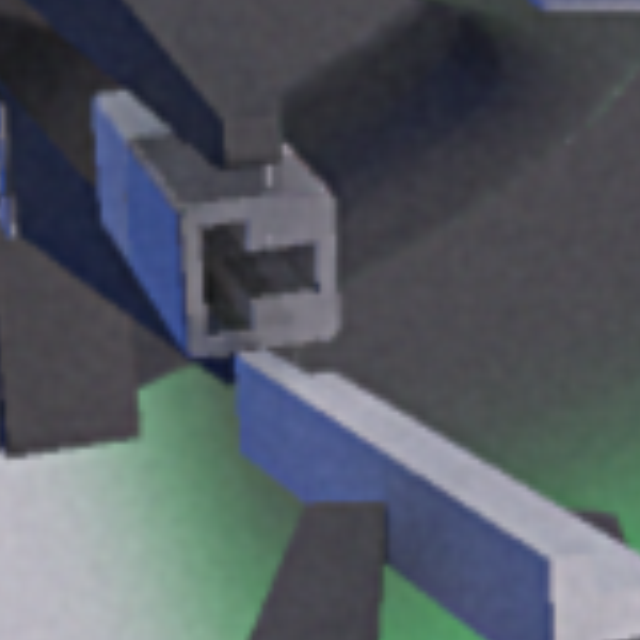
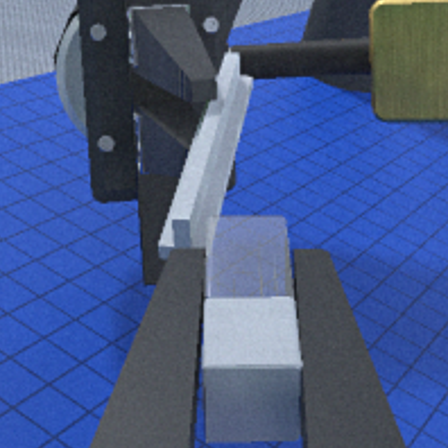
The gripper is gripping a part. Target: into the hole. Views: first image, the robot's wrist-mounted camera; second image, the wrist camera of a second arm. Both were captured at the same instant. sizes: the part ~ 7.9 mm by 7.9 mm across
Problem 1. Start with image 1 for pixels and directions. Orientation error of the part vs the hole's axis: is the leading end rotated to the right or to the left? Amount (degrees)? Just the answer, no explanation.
4° left
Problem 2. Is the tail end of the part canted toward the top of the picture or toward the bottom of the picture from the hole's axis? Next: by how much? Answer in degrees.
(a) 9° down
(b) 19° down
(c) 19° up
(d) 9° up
d
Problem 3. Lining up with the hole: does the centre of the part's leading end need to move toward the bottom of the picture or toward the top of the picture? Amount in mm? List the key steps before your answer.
Leading end at (285, 396), hole at (259, 274)
Gap along the axis ≈ 0.7 mm
Pushed straight in, it lands at (283, 393)
Its miss has a component of 121.0 px toward the bottom of the picture
Scale that way ≈ 11.92 px/mm
Offset = 121.0 / 11.92 = 10.2 mm
=> 10.2 mm up
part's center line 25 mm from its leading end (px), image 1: (399, 471)
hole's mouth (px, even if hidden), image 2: (246, 248)
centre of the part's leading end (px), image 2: (182, 239)
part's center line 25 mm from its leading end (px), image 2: (207, 156)
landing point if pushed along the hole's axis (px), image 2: (181, 241)
